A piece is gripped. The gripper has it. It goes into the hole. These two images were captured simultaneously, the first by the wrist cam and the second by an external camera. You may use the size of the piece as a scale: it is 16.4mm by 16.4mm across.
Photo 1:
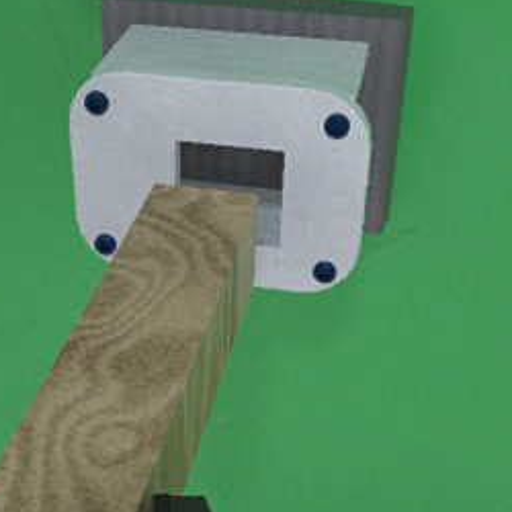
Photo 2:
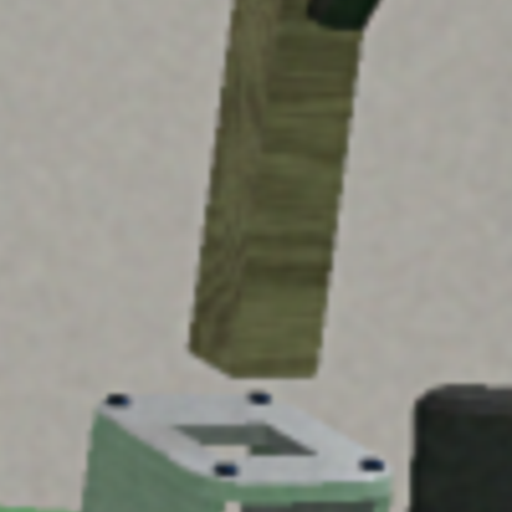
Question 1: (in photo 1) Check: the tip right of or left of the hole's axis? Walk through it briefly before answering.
Tip at (206, 230), hole at (228, 194)
Gap along the axis ≈ 12.5 mm
Pushed straight in, it lands at (222, 194)
Its miss has a component of 5.3 px left
Scale that way ≈ 5.83 px/mm
Offset = 5.3 / 5.83 = 0.9 mm
So: Left

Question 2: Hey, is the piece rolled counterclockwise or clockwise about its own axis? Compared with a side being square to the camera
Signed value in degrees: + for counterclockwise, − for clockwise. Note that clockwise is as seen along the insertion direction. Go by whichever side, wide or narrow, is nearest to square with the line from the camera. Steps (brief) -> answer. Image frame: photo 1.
Across its tip, its midline runs from (162, 225) to (251, 236)
Square to the camera, that would run from (165, 212) to (248, 249)
So it's rolled about 20° counterclockwise
So: 20

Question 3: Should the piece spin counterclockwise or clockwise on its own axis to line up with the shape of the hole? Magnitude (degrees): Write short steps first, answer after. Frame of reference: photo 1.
Across its tip, its midline runs from (162, 225) to (251, 236)
Matched to the hole, that would run from (162, 225) to (251, 236)
So it's rolled about 0°
So: 0°
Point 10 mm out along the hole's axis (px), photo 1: (215, 224)
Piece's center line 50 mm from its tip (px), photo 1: (115, 438)
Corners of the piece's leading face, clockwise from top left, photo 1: (161, 185), (252, 196), (250, 274), (163, 263)
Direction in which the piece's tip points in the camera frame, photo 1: [0.24, -0.55, 0.80]
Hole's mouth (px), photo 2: (244, 440)
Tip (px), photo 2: (251, 367)
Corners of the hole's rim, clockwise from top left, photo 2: (170, 425), (266, 423), (319, 454), (221, 457)
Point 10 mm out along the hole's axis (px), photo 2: (252, 383)
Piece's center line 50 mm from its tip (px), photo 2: (289, 78)
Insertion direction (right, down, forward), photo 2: [-0.13, 0.99, 0.11]
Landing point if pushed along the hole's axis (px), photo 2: (242, 438)
